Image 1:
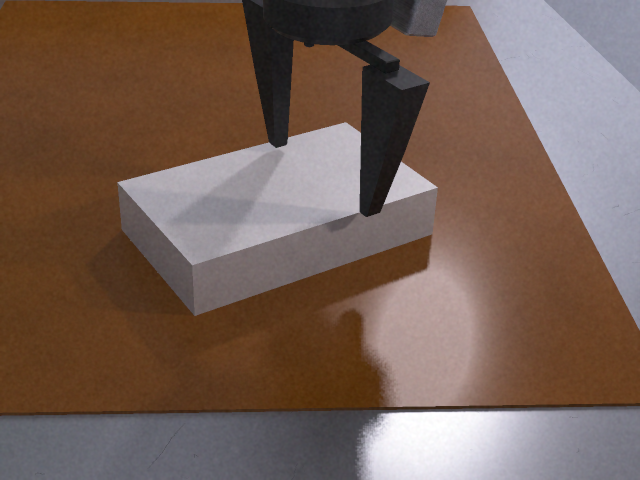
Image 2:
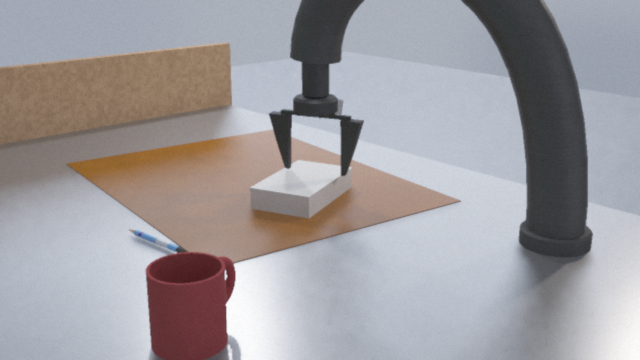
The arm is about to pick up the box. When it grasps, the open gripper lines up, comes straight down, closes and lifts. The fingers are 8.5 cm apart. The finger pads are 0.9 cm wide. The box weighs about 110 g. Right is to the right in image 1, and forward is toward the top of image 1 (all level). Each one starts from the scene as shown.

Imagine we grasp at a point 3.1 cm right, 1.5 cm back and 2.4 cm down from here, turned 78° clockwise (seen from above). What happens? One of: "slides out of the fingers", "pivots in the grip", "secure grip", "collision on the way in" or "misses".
collision on the way in

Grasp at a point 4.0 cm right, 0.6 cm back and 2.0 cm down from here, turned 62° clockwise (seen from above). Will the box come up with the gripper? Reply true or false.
false

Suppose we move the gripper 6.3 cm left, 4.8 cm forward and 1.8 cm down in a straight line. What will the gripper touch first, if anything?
The box

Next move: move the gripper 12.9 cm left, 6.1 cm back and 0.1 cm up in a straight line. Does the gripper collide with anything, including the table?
No.

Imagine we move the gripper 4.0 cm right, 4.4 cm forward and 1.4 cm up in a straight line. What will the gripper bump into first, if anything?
Nothing
